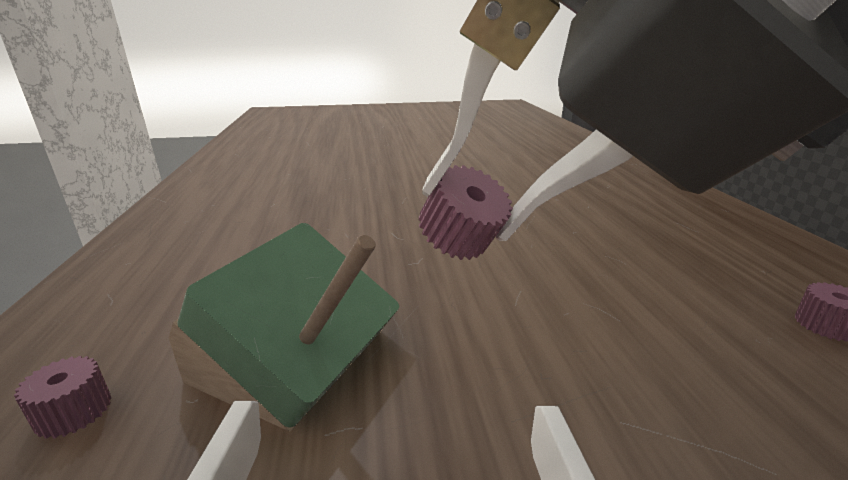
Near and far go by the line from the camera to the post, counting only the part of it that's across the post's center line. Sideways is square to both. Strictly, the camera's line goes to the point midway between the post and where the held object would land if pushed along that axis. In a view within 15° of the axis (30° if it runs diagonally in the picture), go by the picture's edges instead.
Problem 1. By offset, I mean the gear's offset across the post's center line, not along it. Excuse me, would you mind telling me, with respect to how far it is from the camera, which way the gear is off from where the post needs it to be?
Too far from the camera
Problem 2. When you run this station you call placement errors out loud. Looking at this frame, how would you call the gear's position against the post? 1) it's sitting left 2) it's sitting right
2
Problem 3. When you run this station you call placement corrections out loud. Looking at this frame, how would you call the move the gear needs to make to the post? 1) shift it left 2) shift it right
1
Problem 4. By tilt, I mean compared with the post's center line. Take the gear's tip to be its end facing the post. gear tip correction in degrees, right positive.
-5.3
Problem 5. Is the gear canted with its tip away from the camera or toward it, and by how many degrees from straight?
Tip away from the camera, 9.1°
